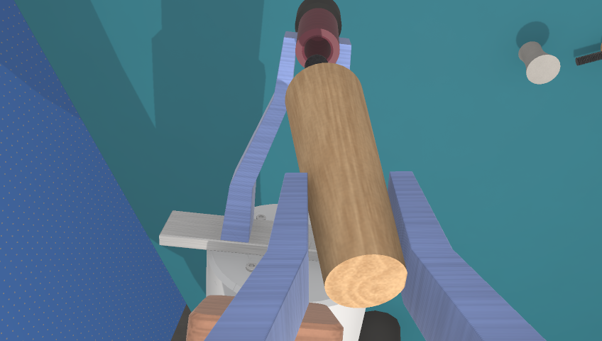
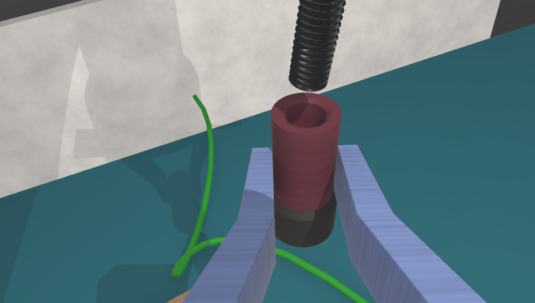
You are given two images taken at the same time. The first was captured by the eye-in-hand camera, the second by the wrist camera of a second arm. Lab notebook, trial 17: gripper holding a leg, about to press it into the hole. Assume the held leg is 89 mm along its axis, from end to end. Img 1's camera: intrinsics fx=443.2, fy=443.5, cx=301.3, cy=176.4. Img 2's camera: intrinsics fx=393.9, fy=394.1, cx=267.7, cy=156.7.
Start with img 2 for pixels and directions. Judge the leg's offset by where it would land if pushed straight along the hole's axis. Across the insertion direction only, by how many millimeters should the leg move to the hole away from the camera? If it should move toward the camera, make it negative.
+1.6 mm

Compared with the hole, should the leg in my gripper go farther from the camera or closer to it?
It should go farther from the camera.

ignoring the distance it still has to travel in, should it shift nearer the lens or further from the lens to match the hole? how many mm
further from the lens, 1.6 mm

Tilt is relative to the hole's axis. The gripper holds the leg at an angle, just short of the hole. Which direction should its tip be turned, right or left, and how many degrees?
Right, 7 degrees

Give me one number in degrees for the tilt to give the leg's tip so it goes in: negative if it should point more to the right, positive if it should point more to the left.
-7°
